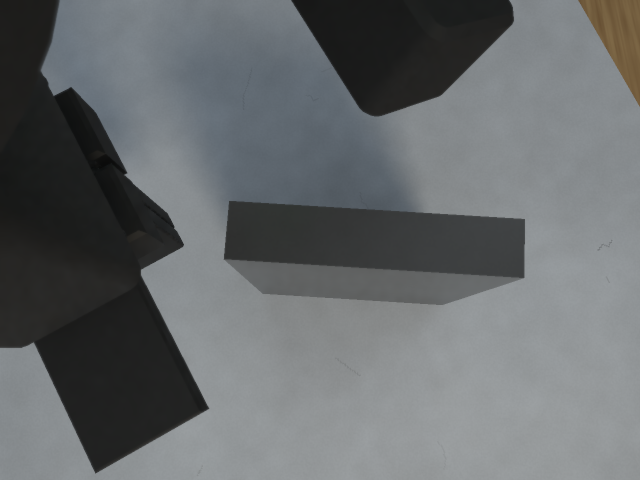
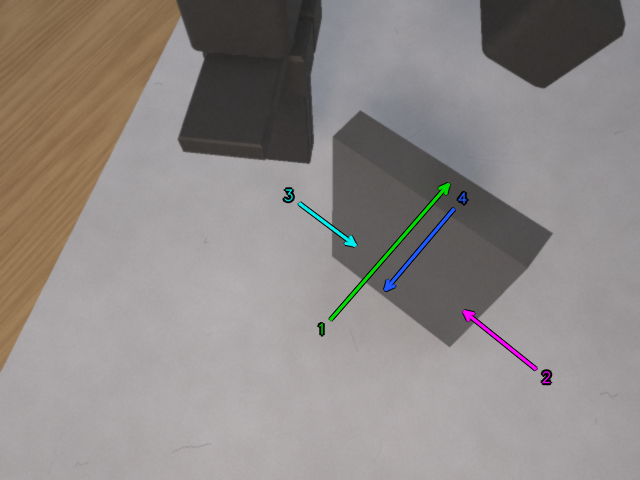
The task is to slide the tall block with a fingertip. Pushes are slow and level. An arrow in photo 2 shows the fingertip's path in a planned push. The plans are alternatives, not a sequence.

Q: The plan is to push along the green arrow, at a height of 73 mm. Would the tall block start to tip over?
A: Yes.

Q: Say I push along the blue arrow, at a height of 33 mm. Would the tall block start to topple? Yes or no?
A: Yes
